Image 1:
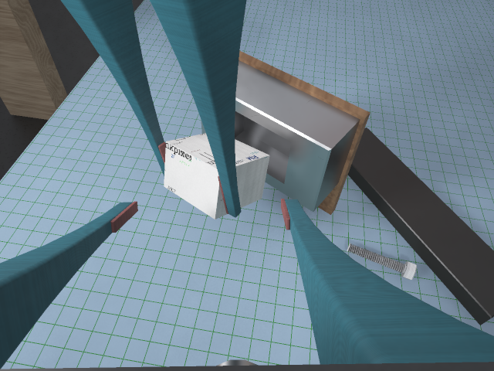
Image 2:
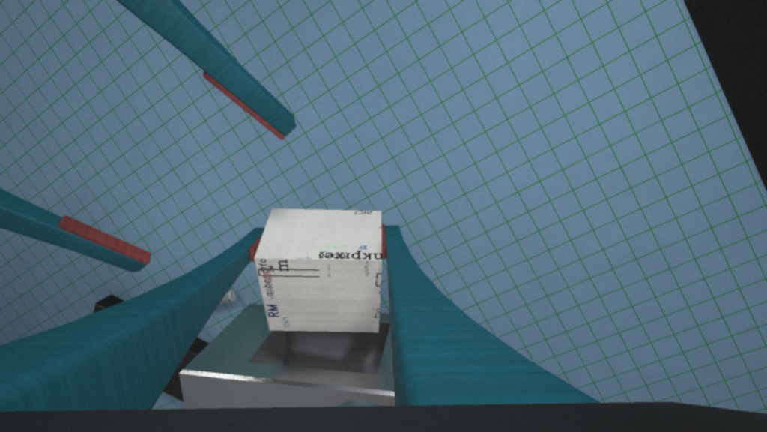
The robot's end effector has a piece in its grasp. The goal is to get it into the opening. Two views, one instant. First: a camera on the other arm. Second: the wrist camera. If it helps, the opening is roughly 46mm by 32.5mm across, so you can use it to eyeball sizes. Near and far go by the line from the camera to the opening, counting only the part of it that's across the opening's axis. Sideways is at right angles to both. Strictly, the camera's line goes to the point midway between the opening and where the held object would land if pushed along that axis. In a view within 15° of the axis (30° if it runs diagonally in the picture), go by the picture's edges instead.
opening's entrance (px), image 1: (254, 144)
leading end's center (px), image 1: (238, 163)
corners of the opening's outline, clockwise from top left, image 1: (222, 103), (291, 142), (284, 184), (223, 146)
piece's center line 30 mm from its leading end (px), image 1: (197, 176)
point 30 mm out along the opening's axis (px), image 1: (218, 175)
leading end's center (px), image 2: (327, 303)
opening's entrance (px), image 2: (324, 341)
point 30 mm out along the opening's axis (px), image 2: (320, 267)
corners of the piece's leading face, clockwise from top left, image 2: (282, 278), (378, 280), (378, 332), (269, 330)
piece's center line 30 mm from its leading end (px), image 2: (323, 244)
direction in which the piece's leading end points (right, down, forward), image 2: [-0.03, 0.80, 0.59]
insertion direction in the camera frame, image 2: [0.02, 0.97, 0.25]
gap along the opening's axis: 12.9 mm
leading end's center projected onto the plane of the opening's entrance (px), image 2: (329, 333)
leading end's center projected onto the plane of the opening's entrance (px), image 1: (253, 151)

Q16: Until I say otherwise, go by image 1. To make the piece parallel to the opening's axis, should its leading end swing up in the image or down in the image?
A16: up

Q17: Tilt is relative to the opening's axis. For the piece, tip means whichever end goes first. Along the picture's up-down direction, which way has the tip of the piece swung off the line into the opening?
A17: Downward

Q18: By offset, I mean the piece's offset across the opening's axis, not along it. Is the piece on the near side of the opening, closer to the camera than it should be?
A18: No

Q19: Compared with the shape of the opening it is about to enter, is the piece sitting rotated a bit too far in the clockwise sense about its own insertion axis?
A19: No

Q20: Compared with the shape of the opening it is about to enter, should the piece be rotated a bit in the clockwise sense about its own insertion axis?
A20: Yes

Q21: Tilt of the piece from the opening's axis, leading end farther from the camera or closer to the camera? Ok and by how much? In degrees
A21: farther, 15 degrees

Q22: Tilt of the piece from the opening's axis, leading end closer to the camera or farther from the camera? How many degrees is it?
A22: farther, 15 degrees
